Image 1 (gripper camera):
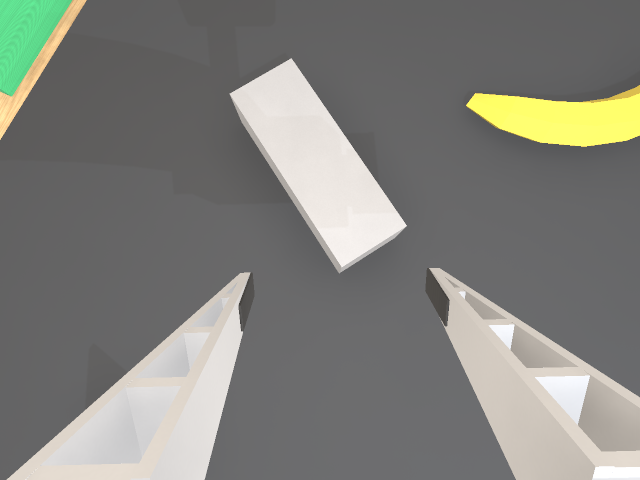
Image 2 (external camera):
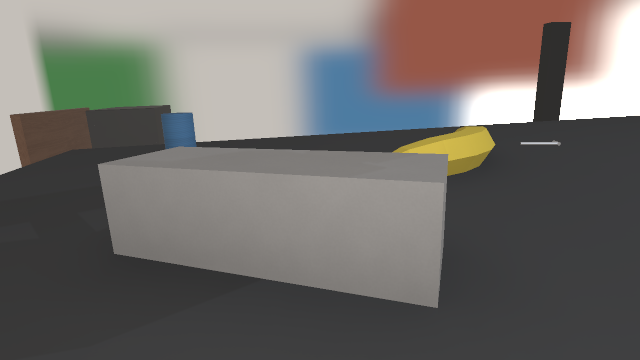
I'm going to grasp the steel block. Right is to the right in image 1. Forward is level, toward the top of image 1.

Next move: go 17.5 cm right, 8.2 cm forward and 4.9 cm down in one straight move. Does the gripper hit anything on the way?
No.
